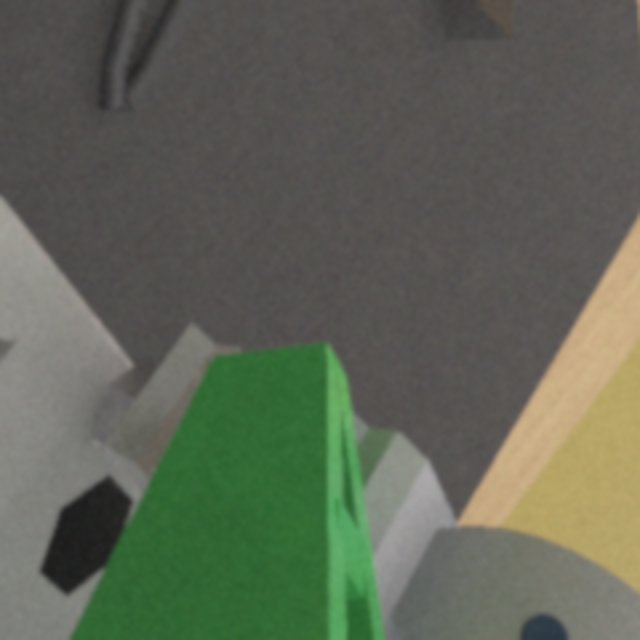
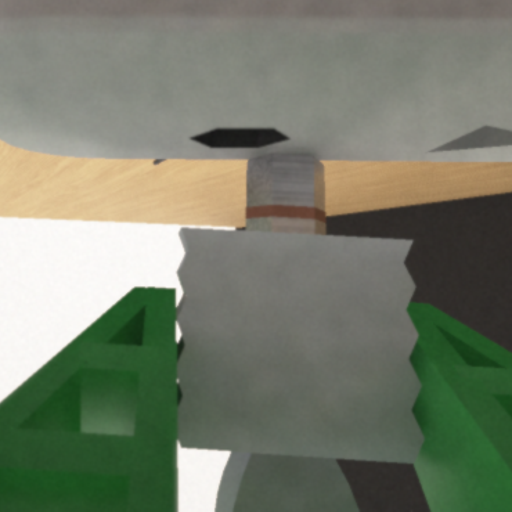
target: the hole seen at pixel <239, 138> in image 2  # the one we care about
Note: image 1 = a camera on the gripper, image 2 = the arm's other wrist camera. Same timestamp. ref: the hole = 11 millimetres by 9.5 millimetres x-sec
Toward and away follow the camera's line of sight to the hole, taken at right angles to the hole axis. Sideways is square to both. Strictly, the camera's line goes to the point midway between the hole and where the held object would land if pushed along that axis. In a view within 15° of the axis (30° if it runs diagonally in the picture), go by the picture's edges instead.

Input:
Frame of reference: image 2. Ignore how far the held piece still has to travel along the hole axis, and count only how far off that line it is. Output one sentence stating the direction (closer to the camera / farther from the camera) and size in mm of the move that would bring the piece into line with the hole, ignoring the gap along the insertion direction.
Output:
Move it 10.7 mm closer to the camera.
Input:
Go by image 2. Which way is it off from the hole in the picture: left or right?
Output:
Right
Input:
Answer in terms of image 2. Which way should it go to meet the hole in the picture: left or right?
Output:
Left
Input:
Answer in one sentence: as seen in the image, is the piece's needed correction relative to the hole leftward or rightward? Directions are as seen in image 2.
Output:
Its needed correction is leftward.
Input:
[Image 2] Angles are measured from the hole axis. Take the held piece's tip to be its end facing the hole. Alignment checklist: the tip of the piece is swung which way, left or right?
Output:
right
